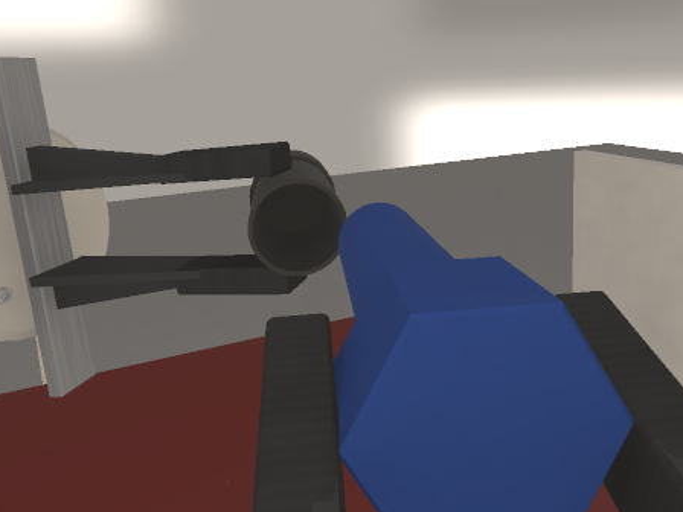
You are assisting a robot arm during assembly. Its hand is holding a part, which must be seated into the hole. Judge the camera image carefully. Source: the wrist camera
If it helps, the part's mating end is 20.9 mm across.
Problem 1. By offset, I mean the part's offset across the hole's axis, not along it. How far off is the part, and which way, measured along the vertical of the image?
3.5 mm toward the bottom
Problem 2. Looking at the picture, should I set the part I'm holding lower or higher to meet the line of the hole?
higher
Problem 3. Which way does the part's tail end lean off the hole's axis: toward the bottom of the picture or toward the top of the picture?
Up
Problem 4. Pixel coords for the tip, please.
(379, 243)
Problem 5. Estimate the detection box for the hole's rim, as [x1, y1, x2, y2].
[252, 183, 343, 271]
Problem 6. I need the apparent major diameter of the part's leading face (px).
82 px
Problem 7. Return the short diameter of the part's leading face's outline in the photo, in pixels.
79 px
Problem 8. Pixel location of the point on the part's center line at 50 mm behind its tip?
(416, 307)
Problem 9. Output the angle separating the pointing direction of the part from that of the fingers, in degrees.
18°
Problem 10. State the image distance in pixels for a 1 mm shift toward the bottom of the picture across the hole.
3.8
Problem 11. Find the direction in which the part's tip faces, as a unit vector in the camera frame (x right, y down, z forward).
[-0.13, -0.08, 0.99]
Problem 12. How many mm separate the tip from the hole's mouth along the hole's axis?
Can't tell exactly when looking along the axis: roughly 0 to 11 mm. A look from the side would settle it.
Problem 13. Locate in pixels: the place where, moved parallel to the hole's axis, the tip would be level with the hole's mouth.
(375, 237)
